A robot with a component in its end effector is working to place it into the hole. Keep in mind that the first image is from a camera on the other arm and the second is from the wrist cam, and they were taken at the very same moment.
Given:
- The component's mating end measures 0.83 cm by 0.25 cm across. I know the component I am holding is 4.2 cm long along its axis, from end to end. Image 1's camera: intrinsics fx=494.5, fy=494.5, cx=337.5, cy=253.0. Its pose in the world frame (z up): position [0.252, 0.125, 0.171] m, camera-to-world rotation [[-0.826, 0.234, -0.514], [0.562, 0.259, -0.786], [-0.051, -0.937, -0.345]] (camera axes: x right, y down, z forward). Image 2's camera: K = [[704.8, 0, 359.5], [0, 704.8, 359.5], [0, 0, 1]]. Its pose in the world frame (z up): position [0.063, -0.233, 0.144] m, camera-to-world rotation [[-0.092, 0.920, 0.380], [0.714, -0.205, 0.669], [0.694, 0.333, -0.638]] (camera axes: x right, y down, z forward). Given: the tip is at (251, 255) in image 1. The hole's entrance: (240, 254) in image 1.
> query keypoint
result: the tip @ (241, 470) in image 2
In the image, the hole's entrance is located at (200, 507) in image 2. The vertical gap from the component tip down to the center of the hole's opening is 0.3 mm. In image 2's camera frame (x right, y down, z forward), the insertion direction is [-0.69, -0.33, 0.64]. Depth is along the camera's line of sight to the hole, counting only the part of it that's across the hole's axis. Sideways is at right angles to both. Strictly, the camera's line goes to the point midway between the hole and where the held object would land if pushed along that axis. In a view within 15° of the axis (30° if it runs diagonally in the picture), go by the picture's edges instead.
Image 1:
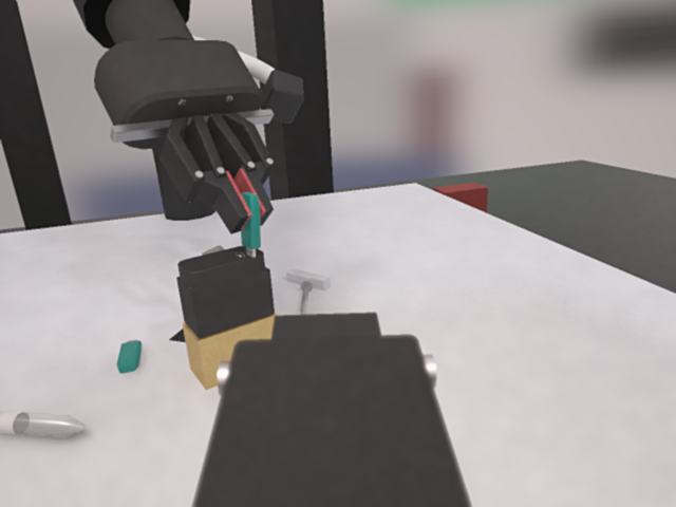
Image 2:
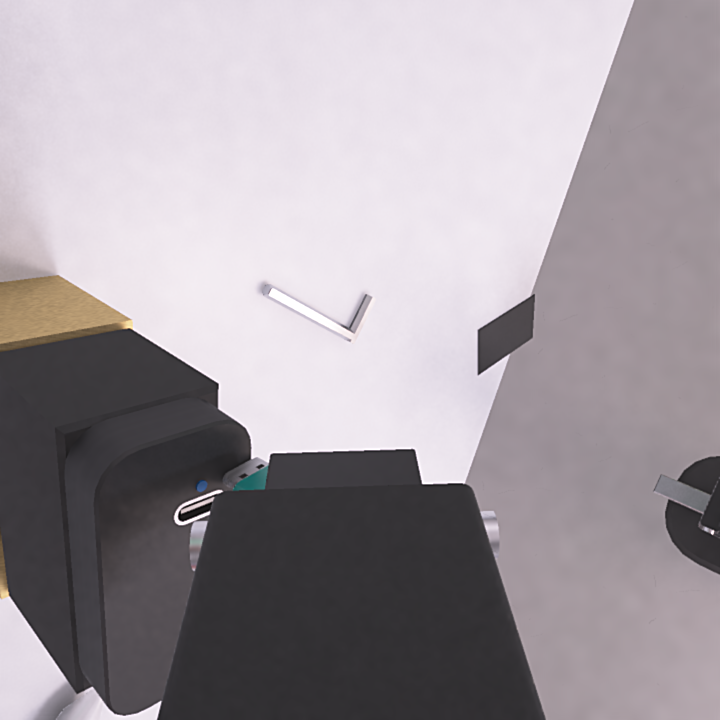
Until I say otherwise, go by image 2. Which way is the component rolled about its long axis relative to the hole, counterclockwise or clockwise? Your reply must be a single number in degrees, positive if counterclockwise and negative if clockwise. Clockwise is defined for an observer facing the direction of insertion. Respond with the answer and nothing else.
8.3
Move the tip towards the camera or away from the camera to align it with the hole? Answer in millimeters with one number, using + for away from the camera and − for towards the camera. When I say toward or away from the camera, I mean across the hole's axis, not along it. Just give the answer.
-2
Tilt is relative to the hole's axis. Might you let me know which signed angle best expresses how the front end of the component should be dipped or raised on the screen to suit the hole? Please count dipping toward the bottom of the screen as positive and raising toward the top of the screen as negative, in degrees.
-4.0°
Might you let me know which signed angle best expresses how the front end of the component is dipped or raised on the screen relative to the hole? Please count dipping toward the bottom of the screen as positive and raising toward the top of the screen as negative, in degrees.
+4.0°
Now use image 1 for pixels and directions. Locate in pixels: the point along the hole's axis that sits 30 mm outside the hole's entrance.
(234, 212)
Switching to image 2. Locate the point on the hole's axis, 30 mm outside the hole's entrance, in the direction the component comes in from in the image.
(315, 604)
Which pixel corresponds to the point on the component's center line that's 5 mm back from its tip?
(258, 480)
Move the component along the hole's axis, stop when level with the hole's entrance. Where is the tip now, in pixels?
(240, 469)
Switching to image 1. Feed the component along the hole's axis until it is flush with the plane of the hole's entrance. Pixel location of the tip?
(251, 256)
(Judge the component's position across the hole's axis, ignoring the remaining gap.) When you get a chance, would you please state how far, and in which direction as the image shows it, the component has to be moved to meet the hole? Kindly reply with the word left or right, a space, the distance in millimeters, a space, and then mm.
left 7 mm
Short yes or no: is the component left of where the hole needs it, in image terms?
No
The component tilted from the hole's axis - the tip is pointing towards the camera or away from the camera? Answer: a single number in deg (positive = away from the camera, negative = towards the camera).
-0.7
